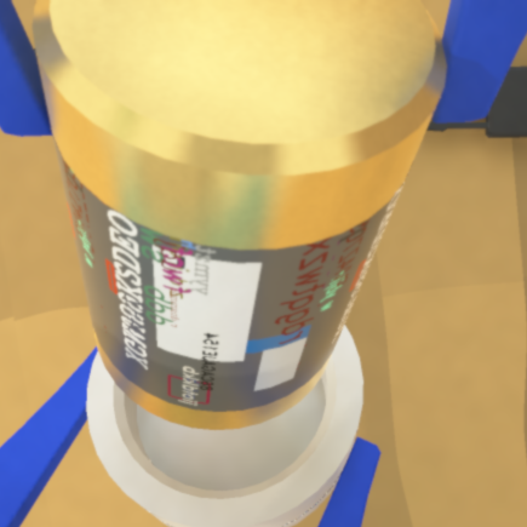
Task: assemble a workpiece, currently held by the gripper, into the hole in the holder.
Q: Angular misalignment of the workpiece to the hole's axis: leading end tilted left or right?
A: left
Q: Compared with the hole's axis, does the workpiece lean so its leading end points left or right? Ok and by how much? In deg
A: 11 degrees left
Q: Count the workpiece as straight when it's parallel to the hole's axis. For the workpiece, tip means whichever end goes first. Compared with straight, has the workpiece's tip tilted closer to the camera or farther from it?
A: Closer to the camera.
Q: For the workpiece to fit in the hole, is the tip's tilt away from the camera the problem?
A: No
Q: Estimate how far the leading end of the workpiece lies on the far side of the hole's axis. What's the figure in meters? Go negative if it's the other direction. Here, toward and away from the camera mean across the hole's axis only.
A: 0.003
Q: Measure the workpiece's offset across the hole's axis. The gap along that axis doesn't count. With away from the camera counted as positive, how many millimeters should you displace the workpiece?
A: -3 mm
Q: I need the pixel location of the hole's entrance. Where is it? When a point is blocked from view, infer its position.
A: (224, 383)
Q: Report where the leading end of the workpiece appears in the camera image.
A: (217, 321)
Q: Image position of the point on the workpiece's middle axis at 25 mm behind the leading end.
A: (225, 242)
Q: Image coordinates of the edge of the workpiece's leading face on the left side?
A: (108, 344)
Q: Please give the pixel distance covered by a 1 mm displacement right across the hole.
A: 4.5
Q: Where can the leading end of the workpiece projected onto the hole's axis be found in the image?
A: (209, 337)
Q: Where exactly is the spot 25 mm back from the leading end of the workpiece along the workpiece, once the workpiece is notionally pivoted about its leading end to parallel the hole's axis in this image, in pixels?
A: (198, 254)
